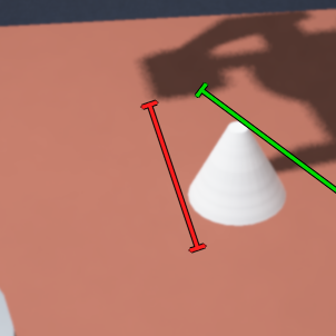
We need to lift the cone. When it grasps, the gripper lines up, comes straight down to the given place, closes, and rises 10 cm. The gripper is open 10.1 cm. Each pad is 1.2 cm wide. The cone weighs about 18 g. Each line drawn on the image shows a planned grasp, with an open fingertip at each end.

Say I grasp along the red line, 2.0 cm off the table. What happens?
The fingers miss it, and close on air.
